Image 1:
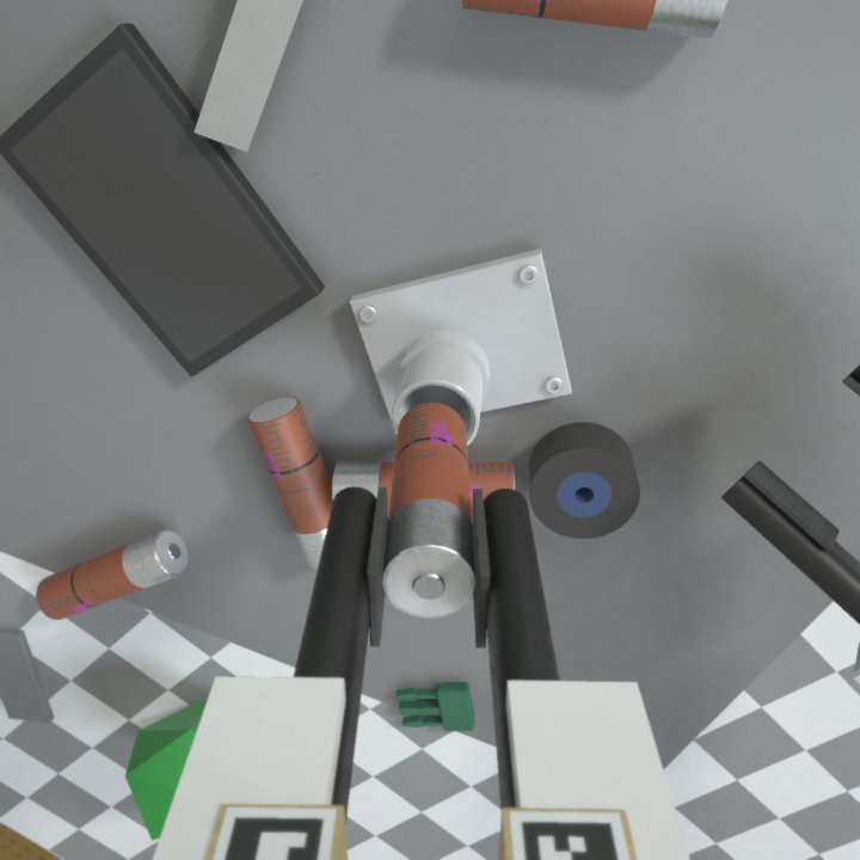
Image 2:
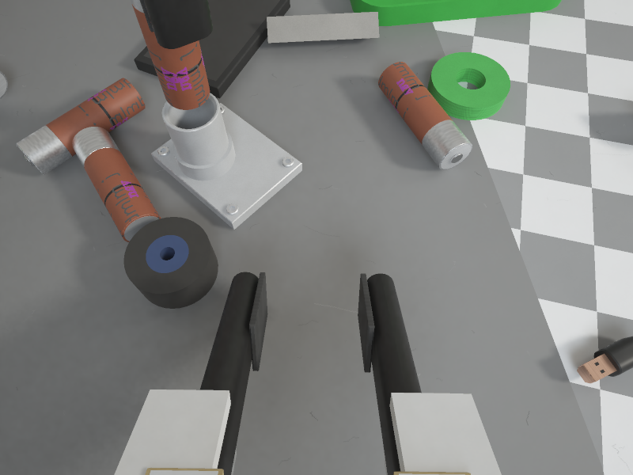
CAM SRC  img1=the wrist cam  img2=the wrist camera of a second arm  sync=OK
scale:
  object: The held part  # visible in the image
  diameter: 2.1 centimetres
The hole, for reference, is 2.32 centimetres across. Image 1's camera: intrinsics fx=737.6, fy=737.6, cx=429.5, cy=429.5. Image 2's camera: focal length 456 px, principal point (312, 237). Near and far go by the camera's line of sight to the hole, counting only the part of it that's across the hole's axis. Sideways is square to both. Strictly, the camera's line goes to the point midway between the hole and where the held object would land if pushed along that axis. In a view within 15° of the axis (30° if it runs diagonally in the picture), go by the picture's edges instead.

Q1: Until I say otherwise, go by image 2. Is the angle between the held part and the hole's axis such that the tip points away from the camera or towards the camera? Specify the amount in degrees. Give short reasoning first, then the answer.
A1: Tip at (187, 92)
20 mm back along its center line: (178, 60)
If it were straight, that would be at (176, 58)
The difference has a component of 2.8 px towards the camera
At about 1.57 px/mm, that's 2.8 / 1.57 = 1.8 mm
Its tail end leans asin(1.8 / 20) = 5° that way, so its tip points away from the camera
Answer: 5° away
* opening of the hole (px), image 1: (434, 420)
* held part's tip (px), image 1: (431, 432)
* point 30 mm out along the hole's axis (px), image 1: (424, 469)
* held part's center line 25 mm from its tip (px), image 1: (431, 476)
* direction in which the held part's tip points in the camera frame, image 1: [0.01, -0.48, 0.88]
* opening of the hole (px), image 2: (190, 109)
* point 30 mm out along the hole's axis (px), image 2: (173, 59)
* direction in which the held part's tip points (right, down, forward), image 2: [-0.05, 0.41, 0.91]
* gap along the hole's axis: 10.2 mm
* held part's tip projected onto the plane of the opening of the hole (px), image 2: (192, 108)
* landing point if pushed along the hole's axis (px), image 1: (435, 417)
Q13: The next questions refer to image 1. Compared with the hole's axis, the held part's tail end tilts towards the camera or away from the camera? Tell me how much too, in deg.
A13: 1° towards
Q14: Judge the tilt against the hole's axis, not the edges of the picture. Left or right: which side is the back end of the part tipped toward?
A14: Right
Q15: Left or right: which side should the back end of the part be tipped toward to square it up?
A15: Left
